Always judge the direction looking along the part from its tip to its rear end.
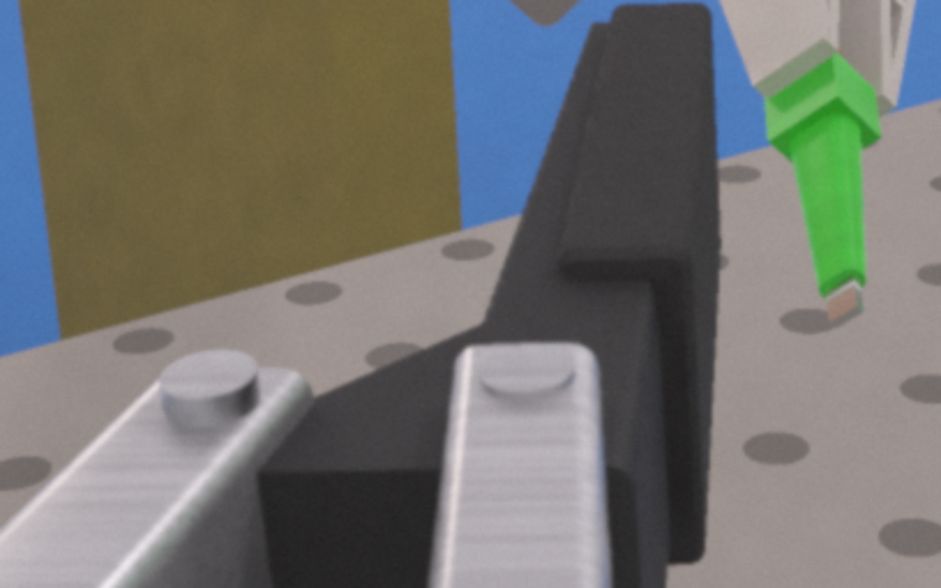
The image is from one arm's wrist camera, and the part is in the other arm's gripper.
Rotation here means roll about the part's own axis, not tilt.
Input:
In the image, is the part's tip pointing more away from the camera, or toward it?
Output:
Toward
